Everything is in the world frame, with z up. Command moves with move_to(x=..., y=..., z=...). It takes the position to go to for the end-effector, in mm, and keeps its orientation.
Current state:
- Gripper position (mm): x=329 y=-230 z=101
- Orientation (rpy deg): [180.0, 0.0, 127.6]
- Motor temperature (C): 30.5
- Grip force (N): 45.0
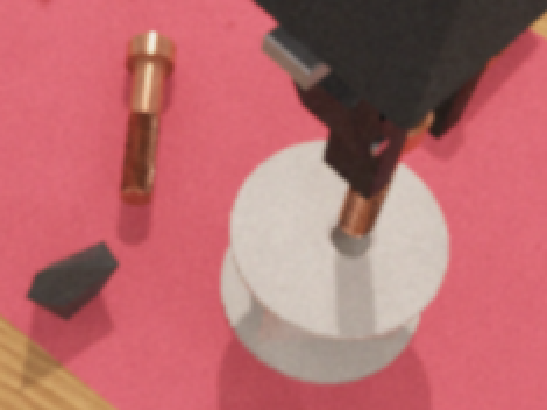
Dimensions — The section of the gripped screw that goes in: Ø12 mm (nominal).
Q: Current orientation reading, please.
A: [180.0, 0.0, 127.6]
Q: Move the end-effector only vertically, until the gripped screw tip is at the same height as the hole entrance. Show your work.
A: Now at x=329 y=-230 z=101
Move by x=0 y=0 z=-10
x: 329 + 0 = 329
y: -230 + 0 = -230
z: 101 - 10 = 91
Final answer: move_to(x=329, y=-230, z=91)
